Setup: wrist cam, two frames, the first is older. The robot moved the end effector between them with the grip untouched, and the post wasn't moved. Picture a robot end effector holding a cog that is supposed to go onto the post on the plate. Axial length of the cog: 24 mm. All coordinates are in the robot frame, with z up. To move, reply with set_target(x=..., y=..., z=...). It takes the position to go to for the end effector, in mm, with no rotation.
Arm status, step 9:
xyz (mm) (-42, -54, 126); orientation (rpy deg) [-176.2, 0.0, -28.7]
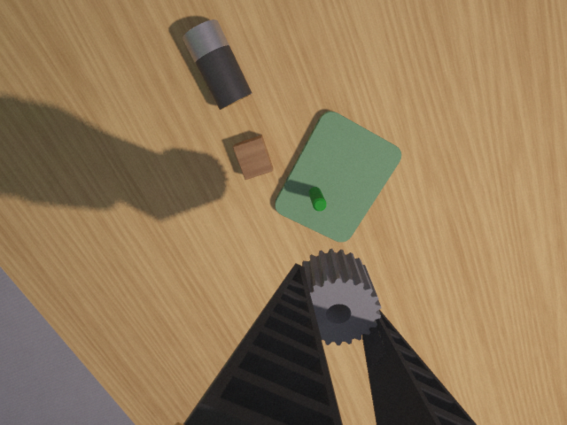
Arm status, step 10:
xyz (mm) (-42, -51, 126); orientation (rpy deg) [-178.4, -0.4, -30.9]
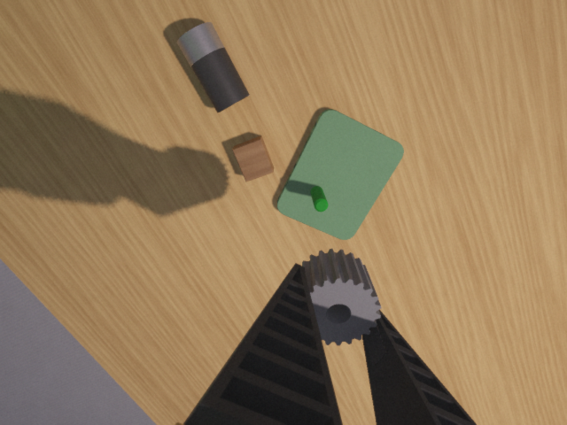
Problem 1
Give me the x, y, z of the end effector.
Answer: (-42, -51, 126)
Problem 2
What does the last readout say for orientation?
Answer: [-178.4, -0.4, -30.9]
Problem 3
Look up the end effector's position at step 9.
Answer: (-42, -54, 126)
